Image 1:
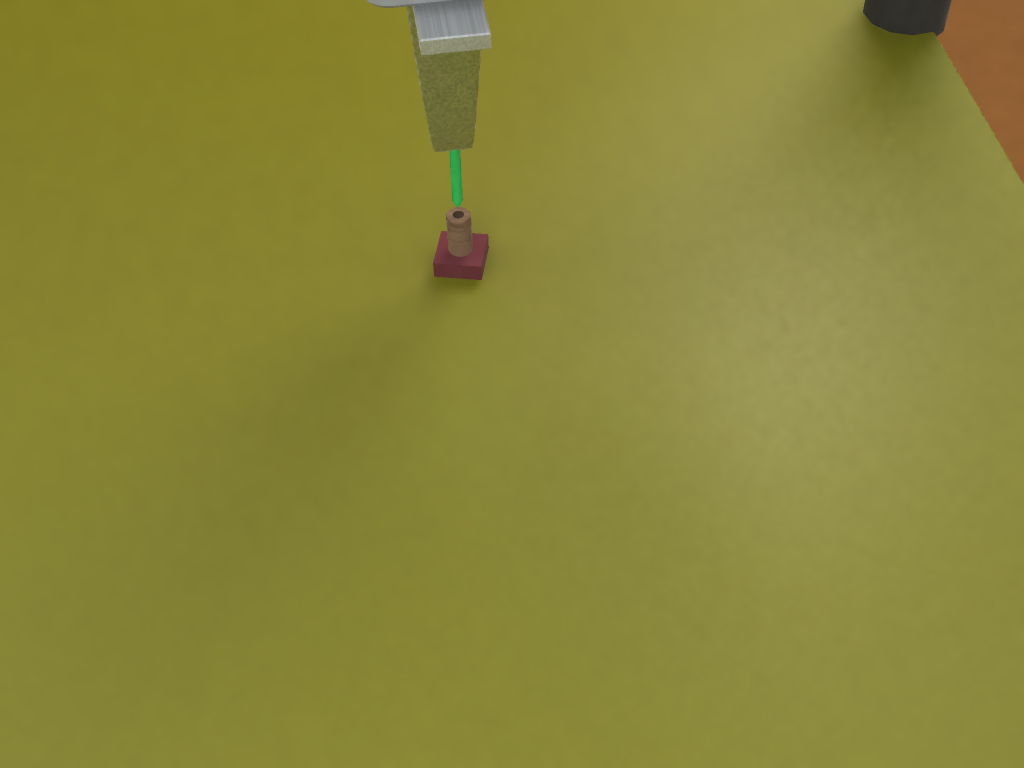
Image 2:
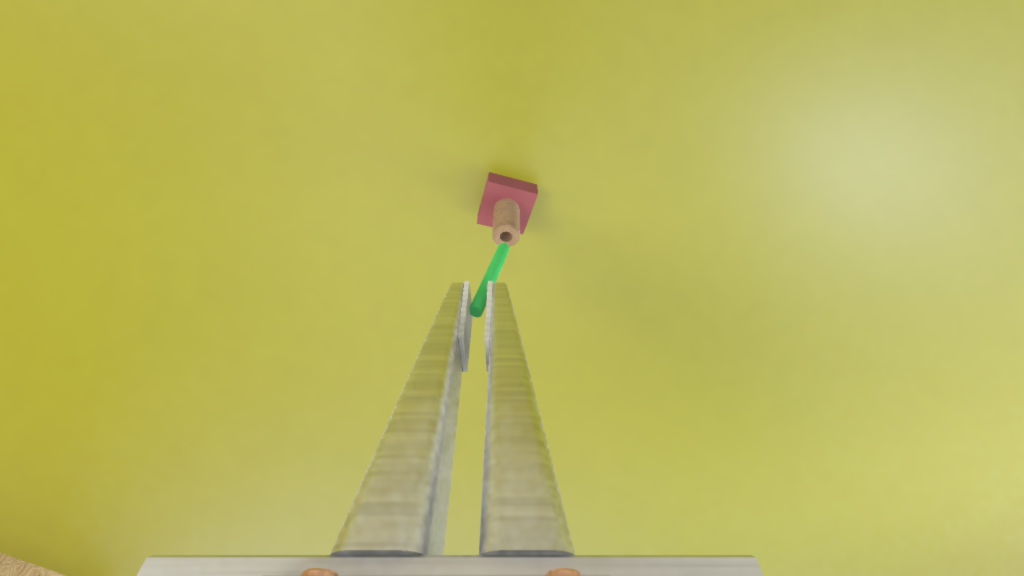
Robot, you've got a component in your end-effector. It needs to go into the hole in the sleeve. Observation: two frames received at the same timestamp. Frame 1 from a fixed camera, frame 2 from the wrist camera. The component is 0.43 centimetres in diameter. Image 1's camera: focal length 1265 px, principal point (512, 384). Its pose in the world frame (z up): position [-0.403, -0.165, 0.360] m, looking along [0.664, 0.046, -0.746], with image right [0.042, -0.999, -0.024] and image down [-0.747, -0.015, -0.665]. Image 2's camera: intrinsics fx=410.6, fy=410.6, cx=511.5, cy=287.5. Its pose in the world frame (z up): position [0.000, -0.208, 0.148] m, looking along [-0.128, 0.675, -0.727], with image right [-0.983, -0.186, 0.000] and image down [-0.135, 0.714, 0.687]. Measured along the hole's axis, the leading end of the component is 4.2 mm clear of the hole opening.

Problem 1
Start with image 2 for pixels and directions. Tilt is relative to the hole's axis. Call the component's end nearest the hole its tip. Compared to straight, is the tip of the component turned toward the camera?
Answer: No
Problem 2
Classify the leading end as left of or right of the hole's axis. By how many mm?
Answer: 0.1 mm left
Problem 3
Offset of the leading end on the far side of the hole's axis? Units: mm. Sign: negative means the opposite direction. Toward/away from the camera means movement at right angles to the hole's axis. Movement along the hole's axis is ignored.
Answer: 0.0
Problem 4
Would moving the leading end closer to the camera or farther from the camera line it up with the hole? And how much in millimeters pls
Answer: 0.0 mm
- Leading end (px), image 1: (457, 206)
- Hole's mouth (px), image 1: (458, 214)
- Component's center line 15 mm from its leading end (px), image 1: (455, 171)
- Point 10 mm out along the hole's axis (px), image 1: (456, 195)
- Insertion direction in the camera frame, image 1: [0.02, 0.67, 0.75]
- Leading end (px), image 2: (505, 243)
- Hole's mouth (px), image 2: (506, 236)
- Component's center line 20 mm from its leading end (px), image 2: (490, 278)
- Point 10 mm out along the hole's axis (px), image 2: (505, 253)
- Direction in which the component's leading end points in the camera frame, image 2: [0.24, -0.64, 0.73]
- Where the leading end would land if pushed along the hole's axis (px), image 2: (505, 236)
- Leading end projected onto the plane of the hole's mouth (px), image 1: (458, 214)
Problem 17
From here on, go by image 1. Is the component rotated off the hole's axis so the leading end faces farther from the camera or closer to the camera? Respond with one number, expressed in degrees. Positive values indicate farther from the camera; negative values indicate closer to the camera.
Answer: -14
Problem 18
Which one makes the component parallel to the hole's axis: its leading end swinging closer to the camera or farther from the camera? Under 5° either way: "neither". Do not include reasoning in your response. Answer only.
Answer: Farther
